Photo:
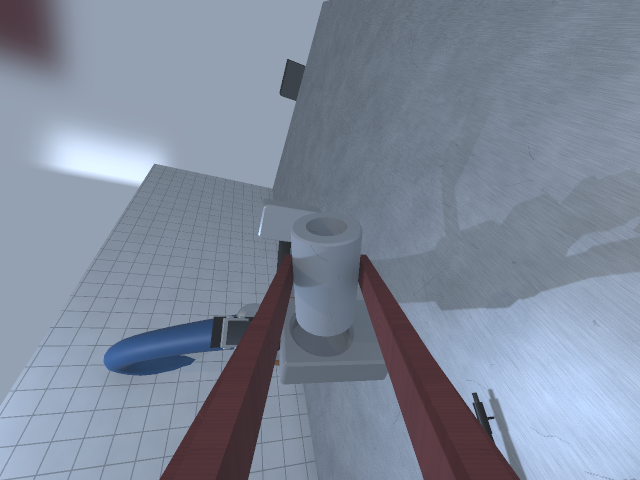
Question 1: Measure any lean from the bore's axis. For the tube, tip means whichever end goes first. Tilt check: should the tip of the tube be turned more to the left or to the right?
left
